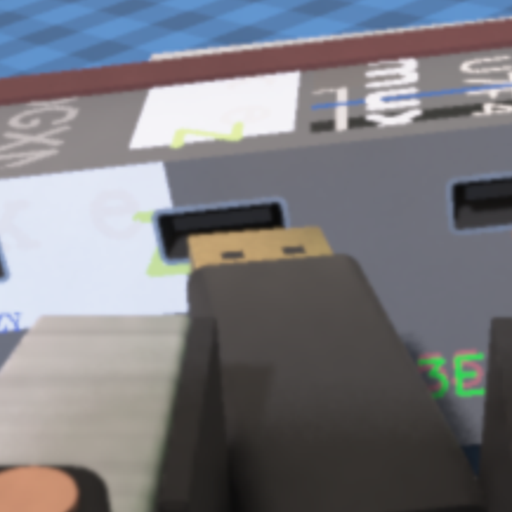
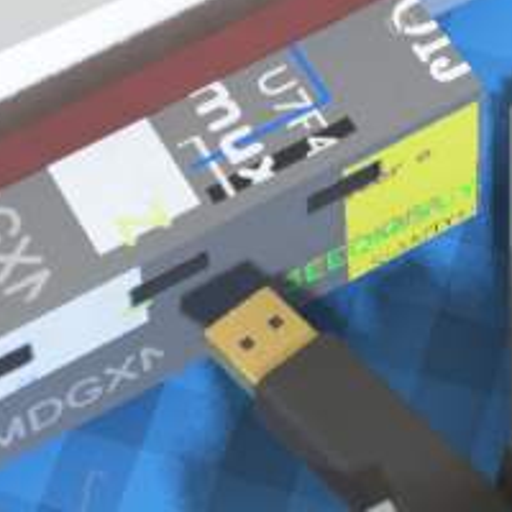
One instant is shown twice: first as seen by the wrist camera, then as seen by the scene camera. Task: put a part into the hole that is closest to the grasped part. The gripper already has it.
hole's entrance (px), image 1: [222, 231]
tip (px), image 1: [255, 254]
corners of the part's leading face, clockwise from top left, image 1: [187, 235], [320, 224], [321, 272], [191, 283]
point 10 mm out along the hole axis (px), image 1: [214, 278]
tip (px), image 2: [234, 316]
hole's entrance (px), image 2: [170, 278]
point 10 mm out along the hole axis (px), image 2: [203, 332]
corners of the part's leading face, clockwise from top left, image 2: [202, 330], [266, 284], [266, 303], [202, 349]
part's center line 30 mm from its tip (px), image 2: [380, 457]
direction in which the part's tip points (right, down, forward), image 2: [-0.64, -0.51, 0.57]
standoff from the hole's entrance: 11 mm
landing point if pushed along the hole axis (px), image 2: [196, 255]
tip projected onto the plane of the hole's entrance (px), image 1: [262, 201]
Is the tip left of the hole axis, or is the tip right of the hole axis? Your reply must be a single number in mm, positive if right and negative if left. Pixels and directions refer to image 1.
3
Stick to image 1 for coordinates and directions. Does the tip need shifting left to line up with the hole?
yes
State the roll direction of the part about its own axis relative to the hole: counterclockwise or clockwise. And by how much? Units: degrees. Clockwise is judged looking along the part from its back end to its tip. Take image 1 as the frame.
clockwise, 6°
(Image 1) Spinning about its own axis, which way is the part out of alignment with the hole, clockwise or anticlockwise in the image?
It's out clockwise.
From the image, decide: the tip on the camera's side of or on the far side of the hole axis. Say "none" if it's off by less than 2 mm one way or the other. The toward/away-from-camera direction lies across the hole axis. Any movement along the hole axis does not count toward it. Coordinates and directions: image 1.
camera's side
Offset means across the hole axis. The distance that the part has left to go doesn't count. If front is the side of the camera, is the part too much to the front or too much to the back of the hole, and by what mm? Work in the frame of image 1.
Too much to the front, 4 mm.
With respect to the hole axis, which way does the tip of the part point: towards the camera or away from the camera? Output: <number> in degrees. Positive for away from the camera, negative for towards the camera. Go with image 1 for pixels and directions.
7
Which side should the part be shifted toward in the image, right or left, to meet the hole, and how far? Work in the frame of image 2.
Left, 5 mm
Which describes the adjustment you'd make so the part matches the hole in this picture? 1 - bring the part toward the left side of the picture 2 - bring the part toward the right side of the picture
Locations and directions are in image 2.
1
